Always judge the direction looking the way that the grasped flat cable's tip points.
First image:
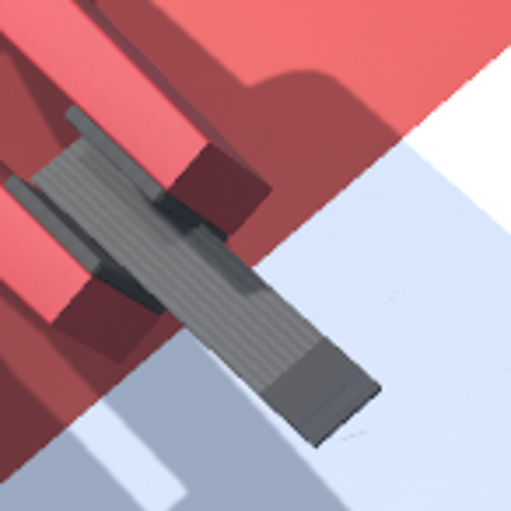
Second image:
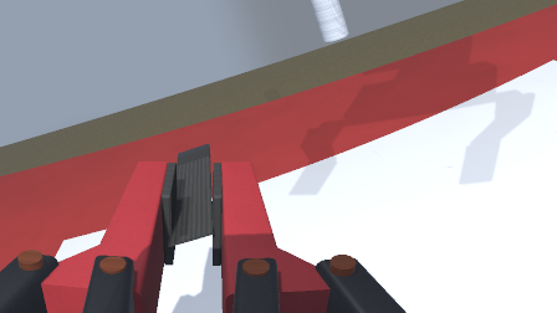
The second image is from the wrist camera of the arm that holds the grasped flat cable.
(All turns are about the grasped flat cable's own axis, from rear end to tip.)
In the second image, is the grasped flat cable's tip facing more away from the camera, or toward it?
Away
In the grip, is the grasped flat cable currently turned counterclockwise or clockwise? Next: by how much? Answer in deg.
20° counterclockwise
